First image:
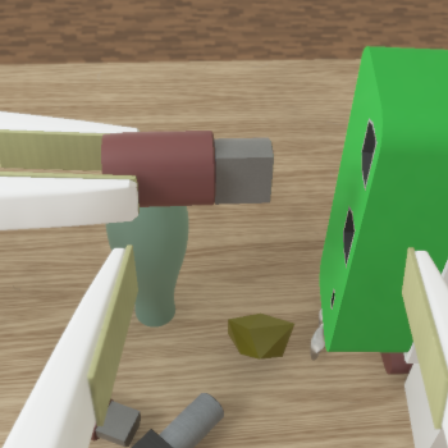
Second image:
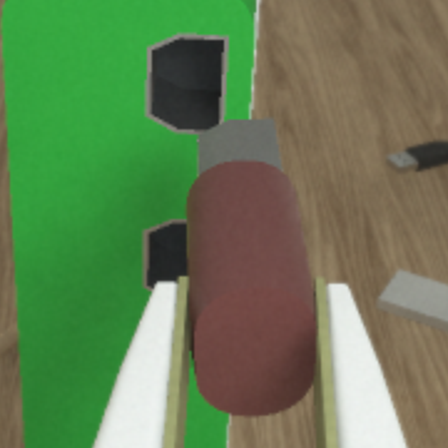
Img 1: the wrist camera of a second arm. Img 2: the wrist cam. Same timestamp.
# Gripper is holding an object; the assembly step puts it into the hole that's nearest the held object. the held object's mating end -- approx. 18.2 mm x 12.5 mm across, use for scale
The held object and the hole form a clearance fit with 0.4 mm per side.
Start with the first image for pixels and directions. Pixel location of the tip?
(270, 167)
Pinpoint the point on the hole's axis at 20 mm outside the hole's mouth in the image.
(305, 149)
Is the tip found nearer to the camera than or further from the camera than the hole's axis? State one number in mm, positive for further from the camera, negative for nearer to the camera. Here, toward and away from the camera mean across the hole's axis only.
-8.0
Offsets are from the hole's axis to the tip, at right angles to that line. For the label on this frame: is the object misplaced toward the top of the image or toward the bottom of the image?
Bottom
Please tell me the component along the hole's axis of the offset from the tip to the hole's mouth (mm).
31.5 mm
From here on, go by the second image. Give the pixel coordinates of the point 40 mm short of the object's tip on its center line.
(251, 313)
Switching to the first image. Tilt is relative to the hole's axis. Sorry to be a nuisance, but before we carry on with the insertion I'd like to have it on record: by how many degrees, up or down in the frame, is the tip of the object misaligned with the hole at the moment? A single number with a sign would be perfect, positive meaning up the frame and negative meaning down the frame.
+3°
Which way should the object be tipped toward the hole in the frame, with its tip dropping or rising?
dropping
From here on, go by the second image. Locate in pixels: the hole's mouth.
(186, 84)
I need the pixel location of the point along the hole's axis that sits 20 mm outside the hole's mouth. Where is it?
(180, 136)
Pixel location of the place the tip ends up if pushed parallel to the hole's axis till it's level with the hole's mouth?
(238, 82)
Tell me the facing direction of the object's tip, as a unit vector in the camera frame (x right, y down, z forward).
[-0.06, -0.57, 0.82]
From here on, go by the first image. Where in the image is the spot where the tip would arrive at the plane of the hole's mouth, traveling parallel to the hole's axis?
(372, 170)
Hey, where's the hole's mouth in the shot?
(367, 151)
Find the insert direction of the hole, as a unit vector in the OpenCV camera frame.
[1.00, 0.02, 0.07]
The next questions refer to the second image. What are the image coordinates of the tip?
(235, 167)
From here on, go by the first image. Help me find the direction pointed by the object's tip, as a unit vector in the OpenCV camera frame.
[0.99, -0.03, 0.12]
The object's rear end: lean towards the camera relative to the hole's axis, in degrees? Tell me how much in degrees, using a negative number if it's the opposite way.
3
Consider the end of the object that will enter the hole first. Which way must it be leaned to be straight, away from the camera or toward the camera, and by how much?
Toward the camera, 3°
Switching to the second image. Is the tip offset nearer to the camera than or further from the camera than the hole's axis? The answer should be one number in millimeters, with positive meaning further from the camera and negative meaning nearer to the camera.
-1.4
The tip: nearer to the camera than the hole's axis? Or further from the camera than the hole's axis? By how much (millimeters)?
nearer, 1.4 mm
